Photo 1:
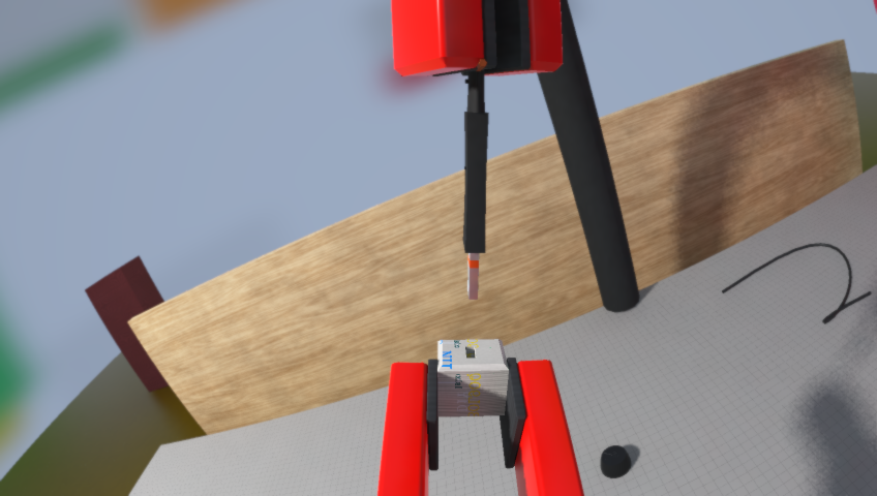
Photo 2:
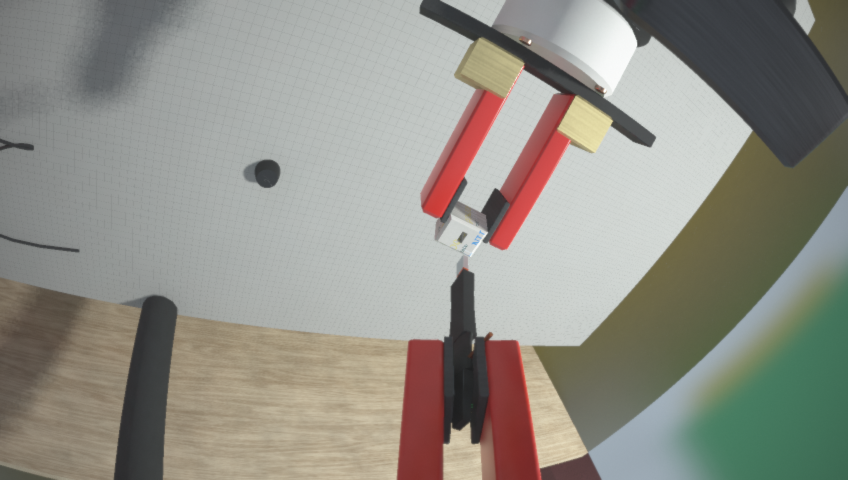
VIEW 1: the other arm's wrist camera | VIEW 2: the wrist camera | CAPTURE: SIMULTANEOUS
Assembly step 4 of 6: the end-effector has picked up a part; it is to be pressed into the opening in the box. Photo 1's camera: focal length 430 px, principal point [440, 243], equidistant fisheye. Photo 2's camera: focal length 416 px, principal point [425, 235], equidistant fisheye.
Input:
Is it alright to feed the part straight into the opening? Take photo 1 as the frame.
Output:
Yes. It's lined up and straight, so guide it straight in.
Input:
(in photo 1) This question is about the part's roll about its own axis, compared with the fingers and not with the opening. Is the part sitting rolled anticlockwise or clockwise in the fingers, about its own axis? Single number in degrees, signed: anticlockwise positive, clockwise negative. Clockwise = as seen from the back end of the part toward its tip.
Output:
-27.0
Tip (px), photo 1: [472, 295]
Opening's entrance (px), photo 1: [470, 352]
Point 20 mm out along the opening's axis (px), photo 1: [472, 280]
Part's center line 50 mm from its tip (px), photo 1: [476, 75]
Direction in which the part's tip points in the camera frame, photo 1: [0.00, 0.95, 0.31]
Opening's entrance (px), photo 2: [462, 237]
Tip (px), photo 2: [462, 260]
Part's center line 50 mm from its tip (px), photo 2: [461, 362]
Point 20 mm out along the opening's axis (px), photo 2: [462, 266]
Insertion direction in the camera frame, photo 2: [0.07, -0.52, 0.85]
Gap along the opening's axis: 16 mm
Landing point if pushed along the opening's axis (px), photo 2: [461, 237]
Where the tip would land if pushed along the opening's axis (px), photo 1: [470, 352]
